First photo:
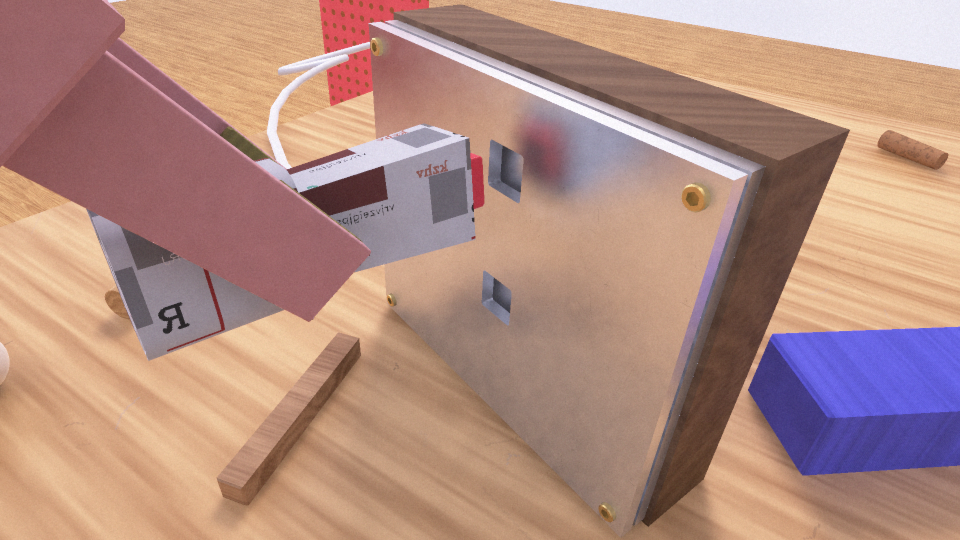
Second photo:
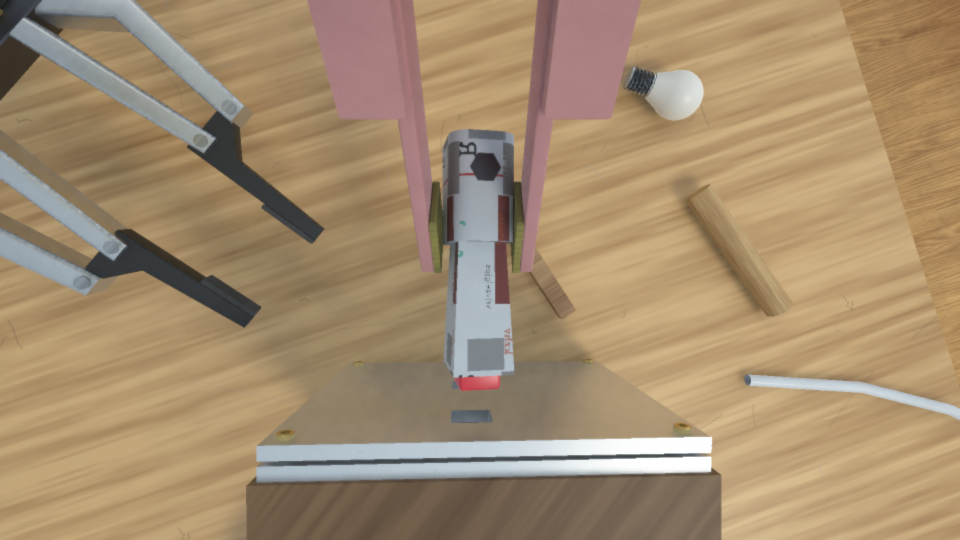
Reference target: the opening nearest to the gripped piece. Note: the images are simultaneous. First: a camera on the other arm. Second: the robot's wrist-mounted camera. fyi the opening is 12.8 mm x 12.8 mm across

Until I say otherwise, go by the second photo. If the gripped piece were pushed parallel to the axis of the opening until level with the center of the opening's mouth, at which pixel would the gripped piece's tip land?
(476, 417)
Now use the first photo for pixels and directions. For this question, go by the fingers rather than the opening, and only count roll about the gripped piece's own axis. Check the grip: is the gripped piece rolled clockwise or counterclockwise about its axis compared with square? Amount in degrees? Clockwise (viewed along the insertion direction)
11 deg counterclockwise
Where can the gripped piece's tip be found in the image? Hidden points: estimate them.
(468, 175)
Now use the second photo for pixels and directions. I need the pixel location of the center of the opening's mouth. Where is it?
(471, 416)
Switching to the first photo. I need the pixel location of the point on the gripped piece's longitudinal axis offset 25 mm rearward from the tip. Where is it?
(377, 203)
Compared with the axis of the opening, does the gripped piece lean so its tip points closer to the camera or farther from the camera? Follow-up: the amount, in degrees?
0 deg
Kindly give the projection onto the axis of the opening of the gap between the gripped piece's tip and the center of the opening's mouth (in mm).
10.2
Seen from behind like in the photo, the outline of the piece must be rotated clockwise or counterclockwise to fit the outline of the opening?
clockwise
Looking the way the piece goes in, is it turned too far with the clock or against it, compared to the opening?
Against it
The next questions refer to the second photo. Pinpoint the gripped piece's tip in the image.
(476, 385)
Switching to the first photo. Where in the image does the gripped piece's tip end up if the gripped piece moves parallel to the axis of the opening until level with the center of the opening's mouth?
(501, 165)
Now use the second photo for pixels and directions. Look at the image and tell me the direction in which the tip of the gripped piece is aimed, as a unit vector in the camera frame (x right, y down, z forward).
[0.00, 1.00, 0.00]
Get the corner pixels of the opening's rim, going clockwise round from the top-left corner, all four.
(451, 410), (489, 409), (492, 422), (450, 423)
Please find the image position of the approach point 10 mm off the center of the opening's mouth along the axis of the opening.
(471, 384)
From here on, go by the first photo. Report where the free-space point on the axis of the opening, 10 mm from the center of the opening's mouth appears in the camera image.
(472, 181)
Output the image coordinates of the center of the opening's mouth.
(504, 171)
